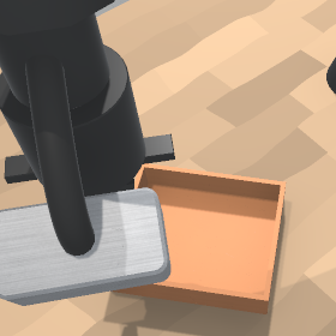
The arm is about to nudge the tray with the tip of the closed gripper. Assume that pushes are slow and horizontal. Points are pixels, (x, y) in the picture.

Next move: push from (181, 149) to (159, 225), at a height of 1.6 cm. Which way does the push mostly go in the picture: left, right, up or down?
down

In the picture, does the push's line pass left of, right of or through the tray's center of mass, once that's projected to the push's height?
Left of it

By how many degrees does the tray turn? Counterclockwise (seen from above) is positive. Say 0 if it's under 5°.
29
